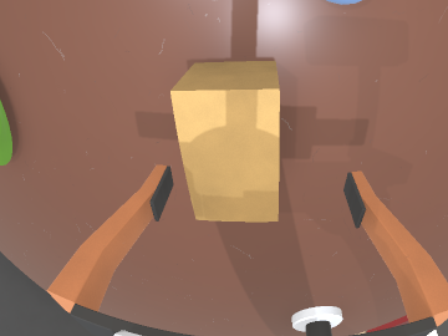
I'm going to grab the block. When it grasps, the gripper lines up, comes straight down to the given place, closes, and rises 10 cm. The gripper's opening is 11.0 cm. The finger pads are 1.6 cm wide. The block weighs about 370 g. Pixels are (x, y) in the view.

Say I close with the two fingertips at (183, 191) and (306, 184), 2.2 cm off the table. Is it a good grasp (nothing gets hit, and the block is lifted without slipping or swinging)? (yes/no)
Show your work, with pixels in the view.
Way in: clear.
The fingers overlap it by 3.8 cm from their tips.
Width at the pads: 6.3 cm
Once gripped, the pads press on it head-on.
Weight: about 370 g
Center of mass: (234, 142), 5.2 cm horizontally from the middle of where it's gripped
The pads can hold that.
Answer: yes
